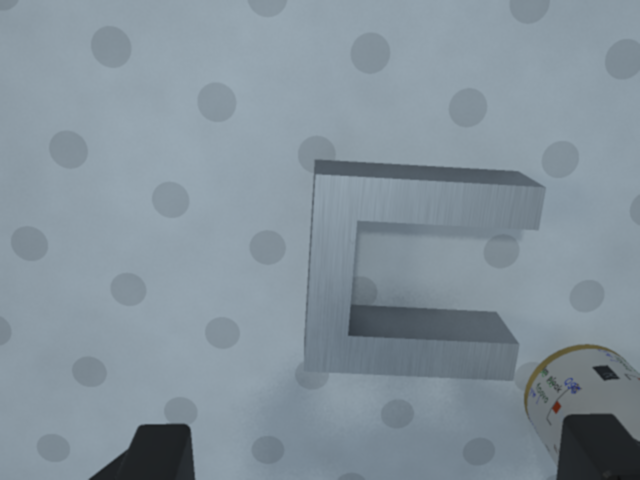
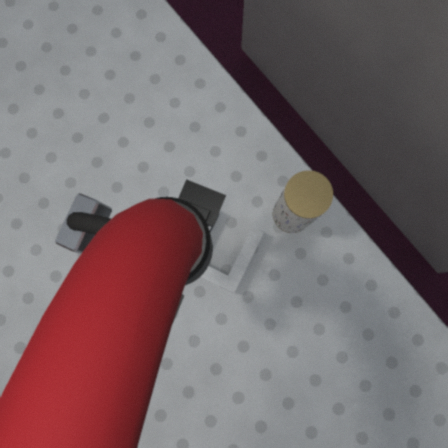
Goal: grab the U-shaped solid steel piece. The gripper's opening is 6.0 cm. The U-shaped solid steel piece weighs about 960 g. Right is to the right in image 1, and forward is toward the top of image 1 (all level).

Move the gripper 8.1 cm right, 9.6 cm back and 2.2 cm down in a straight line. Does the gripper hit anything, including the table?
No
